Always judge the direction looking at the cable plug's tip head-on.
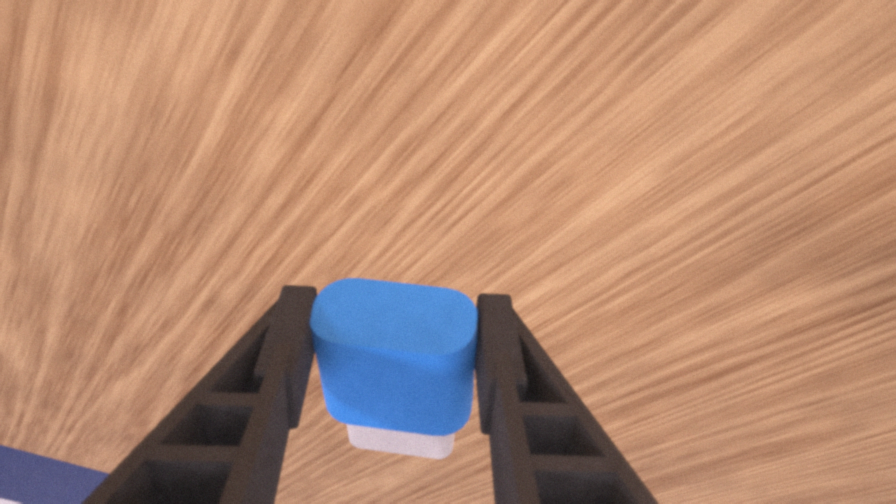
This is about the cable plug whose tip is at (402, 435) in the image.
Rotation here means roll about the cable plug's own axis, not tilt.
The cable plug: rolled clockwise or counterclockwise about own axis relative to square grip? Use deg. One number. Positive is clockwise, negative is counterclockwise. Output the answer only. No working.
-9.0
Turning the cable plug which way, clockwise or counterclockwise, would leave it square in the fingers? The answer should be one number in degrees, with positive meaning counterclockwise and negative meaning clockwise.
-9.0
